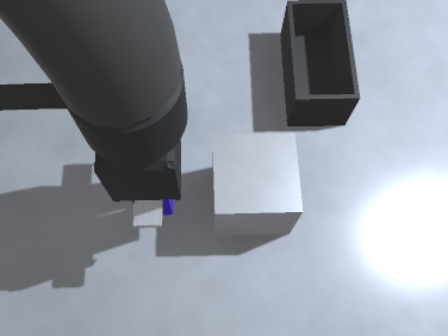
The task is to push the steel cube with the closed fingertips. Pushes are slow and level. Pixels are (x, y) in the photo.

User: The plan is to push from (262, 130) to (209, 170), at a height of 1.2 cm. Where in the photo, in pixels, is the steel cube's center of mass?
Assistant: (252, 186)

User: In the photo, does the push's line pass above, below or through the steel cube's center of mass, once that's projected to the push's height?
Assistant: Above it

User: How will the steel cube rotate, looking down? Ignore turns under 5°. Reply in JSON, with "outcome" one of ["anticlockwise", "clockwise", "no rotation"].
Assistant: {"outcome": "anticlockwise"}
